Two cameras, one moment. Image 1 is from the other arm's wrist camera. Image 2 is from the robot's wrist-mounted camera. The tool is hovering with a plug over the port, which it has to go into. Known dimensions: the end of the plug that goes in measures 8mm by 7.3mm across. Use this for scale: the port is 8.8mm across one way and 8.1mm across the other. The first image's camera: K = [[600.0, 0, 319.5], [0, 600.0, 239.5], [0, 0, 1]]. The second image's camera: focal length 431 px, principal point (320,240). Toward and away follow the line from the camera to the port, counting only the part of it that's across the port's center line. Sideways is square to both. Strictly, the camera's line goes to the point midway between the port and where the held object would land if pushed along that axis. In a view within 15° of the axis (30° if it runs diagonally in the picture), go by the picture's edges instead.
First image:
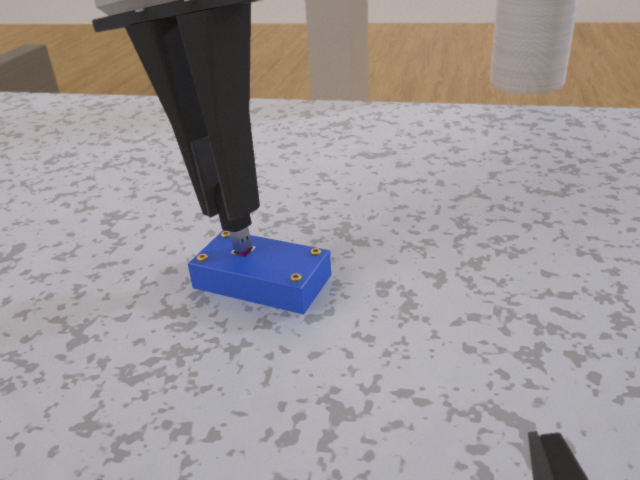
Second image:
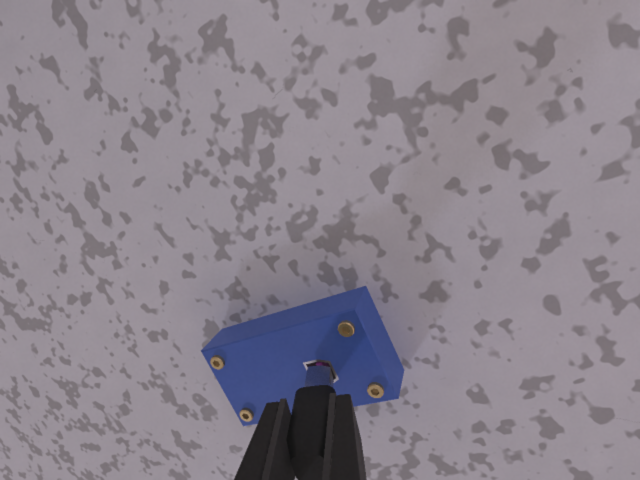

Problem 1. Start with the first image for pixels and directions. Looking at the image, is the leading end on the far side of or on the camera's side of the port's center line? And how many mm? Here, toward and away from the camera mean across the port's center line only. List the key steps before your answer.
The first image: leading end at (242,248), port at (242,250)
The second image: leading end at (321,374), port at (321,372)
Let g be the gap along the axis, d the offset away from the first image's camera, and s the offset to the right in the first image
s ≈ -0.1 mm
In the first image it looks 0.9 mm out along the axis: 0.84 g + 0.54 d = 0.9
In the second image it looks 0.1 mm across the axis (right is positive): 0.99 d - 0.17 s = 0.1
Solving: g = 1.0 mm, d = 0.1 mm
Final answer: 0.1 mm to the far side

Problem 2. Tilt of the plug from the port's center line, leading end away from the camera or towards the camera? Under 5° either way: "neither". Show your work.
If it were straight, the plug would be seen about 58° from end-on
It's seen about 69° from end-on
Its back end leans 69 - 58 = 11° away from the camera, so its leading end points towards the camera
Final answer: Towards

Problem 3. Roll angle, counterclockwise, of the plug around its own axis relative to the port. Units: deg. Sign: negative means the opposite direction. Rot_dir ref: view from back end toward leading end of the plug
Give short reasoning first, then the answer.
Across its leading end, its midline runs from (236,251) to (247,245)
Matched to the port, that would run from (238,252) to (246,245)
So it's rolled about 14° clockwise
Final answer: -14

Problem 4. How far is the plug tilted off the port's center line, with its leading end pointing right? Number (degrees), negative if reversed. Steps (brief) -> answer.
Leading end at (242,248)
10 mm back along its center line: (238,230)
If it were straight, that would be at (239,232)
The difference has a component of 1.6 px left
At about 2.01 px/mm, that's 1.6 / 2.01 = 0.8 mm
Its back end leans asin(0.8 / 10) = 5° that way, so its leading end points right
Final answer: 5

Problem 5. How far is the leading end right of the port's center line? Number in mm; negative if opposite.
-0.1
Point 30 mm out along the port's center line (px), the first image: (235,198)
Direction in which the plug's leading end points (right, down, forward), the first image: [0.17, 0.92, 0.36]
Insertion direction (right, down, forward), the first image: [0.05, 0.84, 0.53]
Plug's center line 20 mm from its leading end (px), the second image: (315,421)
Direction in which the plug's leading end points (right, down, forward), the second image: [0.08, -0.38, 0.92]
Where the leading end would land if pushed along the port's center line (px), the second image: (322,372)
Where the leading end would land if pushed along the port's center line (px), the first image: (242,250)
